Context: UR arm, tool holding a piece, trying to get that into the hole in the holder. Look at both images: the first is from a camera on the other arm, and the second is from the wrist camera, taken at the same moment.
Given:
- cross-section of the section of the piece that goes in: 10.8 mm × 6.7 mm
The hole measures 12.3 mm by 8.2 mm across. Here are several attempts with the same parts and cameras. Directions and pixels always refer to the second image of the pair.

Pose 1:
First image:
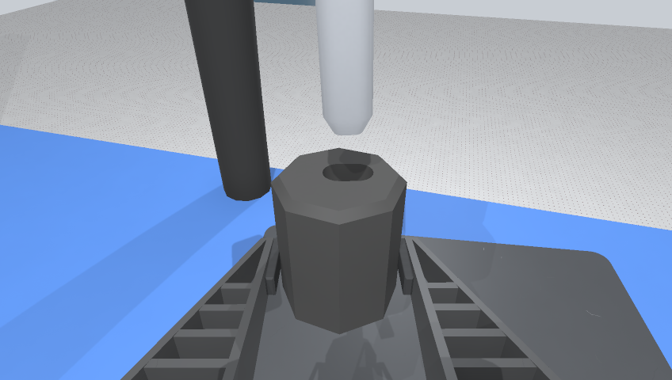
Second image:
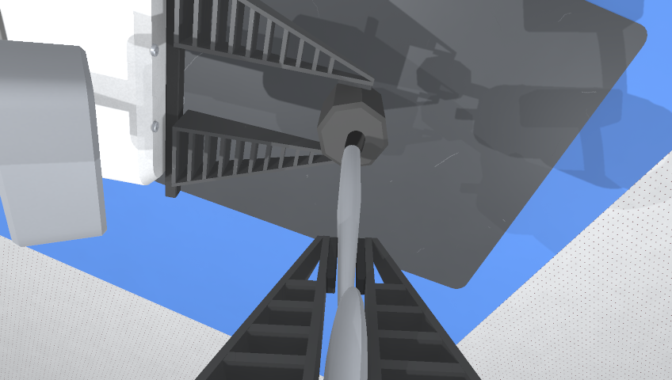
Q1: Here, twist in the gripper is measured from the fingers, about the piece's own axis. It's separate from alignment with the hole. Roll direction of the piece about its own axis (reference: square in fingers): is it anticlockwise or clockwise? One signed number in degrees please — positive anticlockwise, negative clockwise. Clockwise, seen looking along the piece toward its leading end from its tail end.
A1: -12
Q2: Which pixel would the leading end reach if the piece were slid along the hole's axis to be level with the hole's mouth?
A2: (351, 142)

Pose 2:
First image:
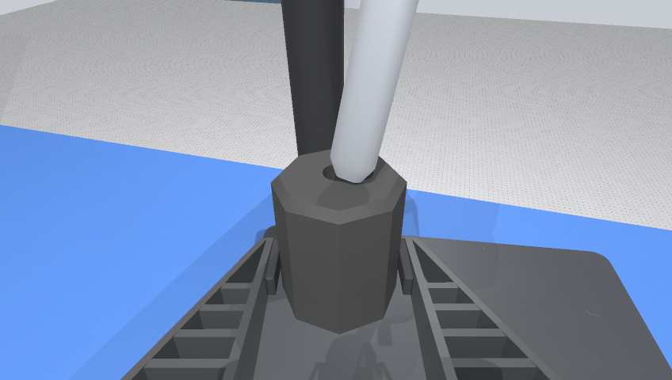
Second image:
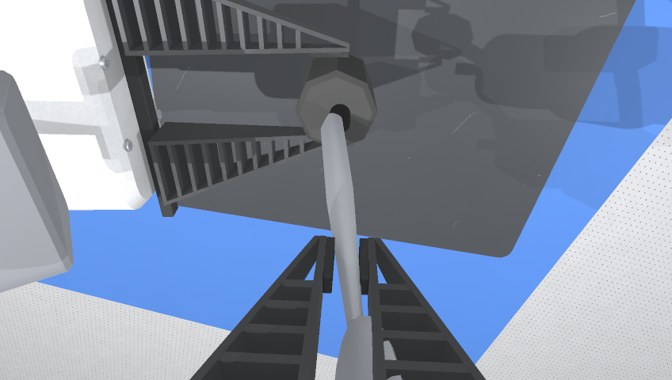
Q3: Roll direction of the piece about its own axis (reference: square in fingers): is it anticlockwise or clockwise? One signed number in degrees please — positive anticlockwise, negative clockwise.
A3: -25
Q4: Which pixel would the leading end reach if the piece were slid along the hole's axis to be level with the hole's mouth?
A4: (330, 119)

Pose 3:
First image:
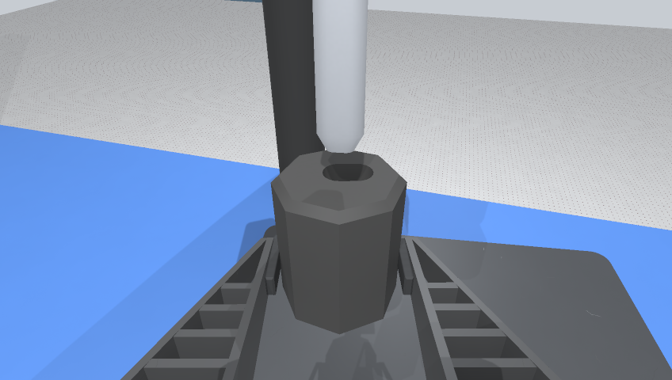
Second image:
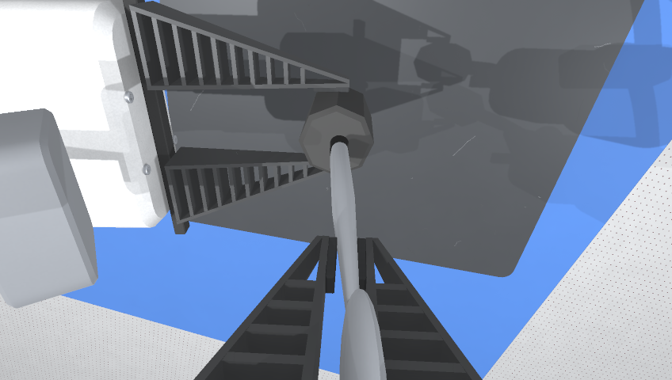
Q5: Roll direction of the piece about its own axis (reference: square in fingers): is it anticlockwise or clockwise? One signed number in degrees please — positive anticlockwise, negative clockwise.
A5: -8
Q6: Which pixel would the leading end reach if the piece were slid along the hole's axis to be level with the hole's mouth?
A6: (339, 144)

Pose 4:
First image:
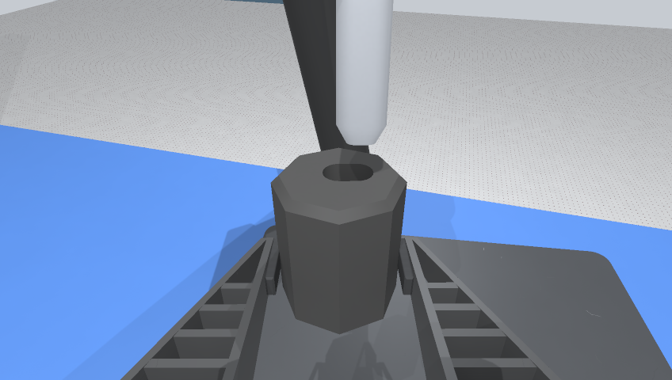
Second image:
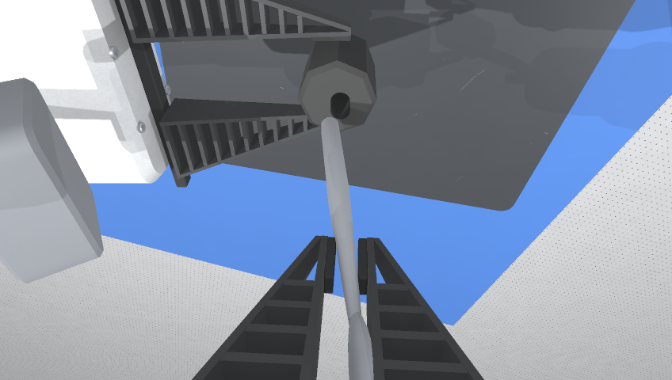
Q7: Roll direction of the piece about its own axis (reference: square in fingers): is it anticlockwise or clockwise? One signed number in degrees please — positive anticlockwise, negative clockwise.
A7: 1
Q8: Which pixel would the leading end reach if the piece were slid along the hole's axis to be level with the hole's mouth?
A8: (330, 111)

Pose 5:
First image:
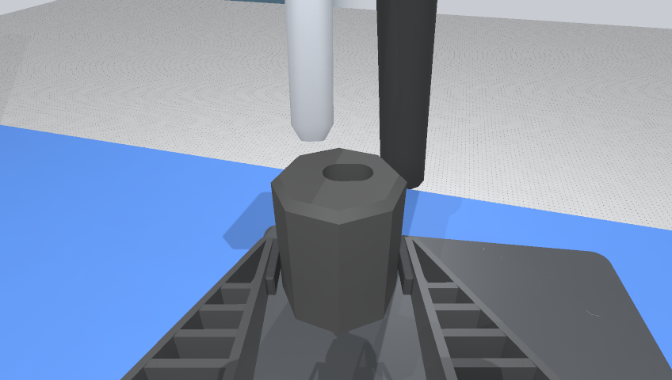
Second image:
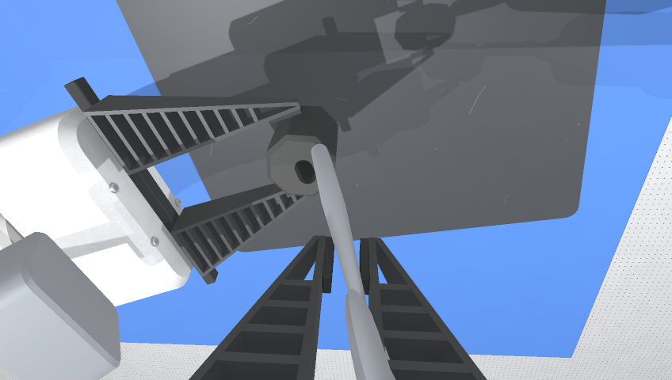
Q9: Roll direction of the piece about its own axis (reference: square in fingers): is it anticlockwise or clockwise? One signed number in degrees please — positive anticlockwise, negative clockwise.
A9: 21
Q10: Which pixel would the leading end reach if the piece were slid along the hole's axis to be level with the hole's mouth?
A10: (320, 148)
